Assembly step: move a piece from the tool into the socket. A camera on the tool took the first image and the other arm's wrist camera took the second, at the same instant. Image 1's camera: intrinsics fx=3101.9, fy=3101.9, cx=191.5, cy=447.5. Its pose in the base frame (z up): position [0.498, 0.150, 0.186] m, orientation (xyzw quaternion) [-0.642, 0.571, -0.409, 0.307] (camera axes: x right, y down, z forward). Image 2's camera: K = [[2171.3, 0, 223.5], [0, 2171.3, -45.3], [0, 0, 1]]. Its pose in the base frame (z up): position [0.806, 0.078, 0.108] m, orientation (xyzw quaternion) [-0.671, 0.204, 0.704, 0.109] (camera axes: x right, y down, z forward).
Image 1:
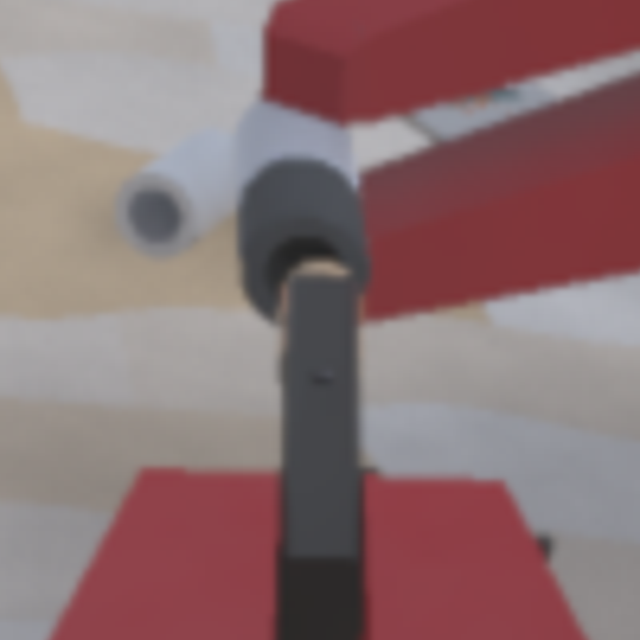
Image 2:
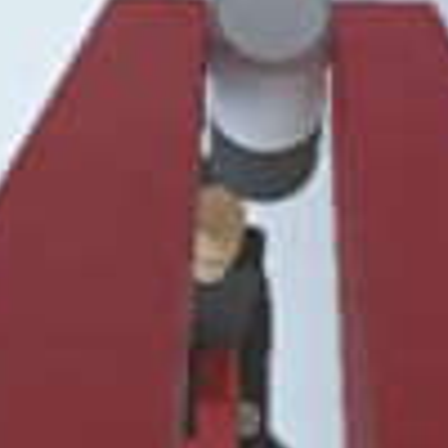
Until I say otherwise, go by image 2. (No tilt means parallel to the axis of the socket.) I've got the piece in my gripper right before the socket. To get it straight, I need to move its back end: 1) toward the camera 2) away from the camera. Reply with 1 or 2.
1

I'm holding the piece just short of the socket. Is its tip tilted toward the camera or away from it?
Toward the camera.

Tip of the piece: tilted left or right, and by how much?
Right by 4°

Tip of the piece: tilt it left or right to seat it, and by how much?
Left by 4°

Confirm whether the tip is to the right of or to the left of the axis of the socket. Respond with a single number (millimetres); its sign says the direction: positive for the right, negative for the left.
-3.1

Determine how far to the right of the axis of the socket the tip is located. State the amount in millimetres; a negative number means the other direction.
-3.1
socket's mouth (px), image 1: (305, 273)
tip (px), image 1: (320, 299)
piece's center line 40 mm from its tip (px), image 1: (318, 586)
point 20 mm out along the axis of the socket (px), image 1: (318, 409)
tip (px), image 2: (218, 212)
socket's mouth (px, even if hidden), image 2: (263, 152)
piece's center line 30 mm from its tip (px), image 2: (196, 310)
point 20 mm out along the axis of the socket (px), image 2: (258, 243)
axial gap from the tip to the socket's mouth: 12.1 mm
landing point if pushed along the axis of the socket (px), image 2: (218, 155)
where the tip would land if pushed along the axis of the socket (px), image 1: (312, 223)
